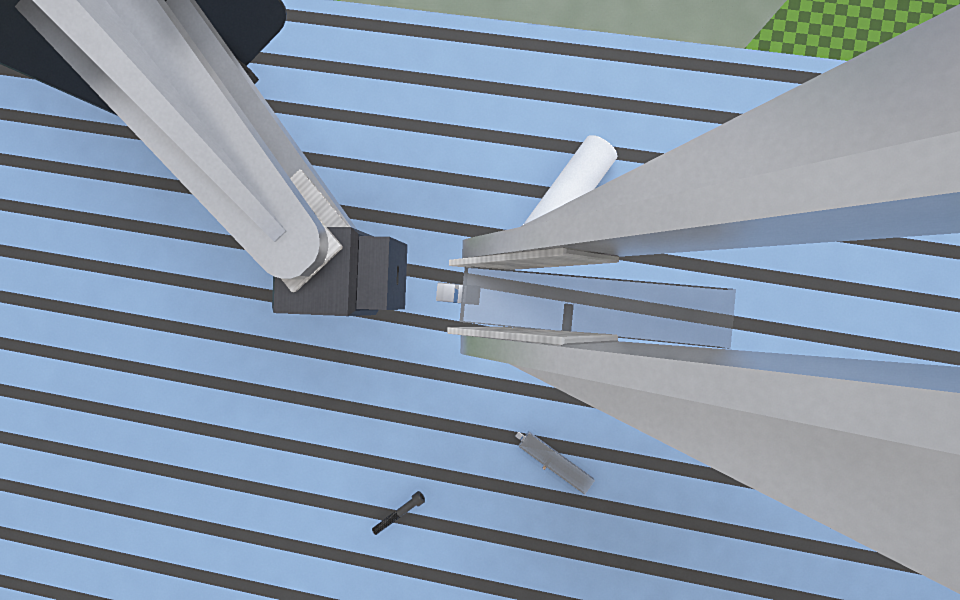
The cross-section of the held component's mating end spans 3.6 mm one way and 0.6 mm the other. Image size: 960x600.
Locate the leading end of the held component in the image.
(437, 291)

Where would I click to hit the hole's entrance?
(397, 275)

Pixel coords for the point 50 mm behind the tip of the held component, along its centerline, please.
(713, 317)

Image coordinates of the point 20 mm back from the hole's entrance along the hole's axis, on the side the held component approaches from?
(493, 277)

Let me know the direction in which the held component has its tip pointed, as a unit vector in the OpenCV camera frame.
[-0.99, -0.09, 0.12]

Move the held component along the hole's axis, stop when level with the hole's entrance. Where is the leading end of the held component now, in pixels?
(386, 290)

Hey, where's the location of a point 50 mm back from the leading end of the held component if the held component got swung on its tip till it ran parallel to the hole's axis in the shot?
(718, 300)

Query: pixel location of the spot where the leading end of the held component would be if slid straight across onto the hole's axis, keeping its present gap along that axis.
(445, 276)

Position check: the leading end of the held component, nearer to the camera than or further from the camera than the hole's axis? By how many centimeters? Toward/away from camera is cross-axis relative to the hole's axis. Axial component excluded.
nearer, 0.63 cm

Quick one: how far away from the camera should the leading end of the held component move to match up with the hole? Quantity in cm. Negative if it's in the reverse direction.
0.63

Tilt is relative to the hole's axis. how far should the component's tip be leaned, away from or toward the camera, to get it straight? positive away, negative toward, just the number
+2°

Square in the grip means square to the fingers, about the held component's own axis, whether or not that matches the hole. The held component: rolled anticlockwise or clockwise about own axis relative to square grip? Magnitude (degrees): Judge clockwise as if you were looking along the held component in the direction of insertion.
0 deg

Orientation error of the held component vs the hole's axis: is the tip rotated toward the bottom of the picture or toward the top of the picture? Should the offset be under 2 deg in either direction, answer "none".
up
